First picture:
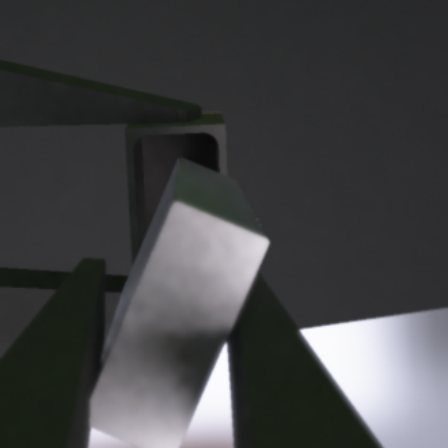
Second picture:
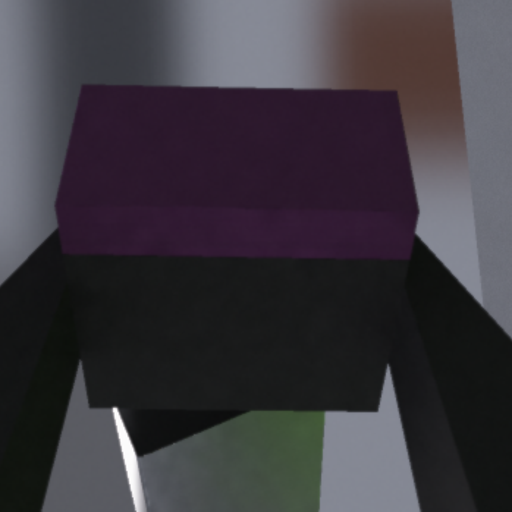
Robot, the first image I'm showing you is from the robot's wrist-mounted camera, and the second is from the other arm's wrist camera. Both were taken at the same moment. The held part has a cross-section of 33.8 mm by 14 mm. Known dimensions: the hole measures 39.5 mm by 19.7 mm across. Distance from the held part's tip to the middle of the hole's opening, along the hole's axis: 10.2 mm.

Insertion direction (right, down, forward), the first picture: [0.06, -0.16, 0.99]
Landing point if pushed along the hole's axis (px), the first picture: (179, 228)

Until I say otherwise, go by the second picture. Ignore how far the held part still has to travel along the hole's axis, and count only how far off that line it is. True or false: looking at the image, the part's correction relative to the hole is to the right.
True

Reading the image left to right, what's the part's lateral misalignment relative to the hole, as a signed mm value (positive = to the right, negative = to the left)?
-2.6 mm

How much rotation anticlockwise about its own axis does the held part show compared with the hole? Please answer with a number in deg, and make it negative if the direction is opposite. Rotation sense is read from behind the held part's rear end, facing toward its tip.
-25
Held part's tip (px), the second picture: (218, 383)

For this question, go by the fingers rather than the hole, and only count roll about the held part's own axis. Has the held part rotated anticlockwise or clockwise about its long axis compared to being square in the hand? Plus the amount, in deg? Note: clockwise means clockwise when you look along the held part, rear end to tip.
Clockwise, 21 degrees

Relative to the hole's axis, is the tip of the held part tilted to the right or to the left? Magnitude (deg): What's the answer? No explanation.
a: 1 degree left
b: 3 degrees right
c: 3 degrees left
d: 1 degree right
c
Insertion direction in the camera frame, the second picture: [0.02, -0.74, -0.67]
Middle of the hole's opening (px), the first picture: (179, 218)
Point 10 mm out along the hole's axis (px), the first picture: (178, 226)
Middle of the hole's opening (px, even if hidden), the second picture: (235, 346)
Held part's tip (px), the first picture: (178, 238)
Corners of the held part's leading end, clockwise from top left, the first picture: (178, 156), (237, 180), (178, 318), (120, 294)
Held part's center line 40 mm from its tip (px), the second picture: (228, 499)
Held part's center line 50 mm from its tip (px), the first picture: (175, 291)
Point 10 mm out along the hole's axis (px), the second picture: (234, 382)
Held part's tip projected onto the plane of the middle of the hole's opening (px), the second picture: (218, 346)
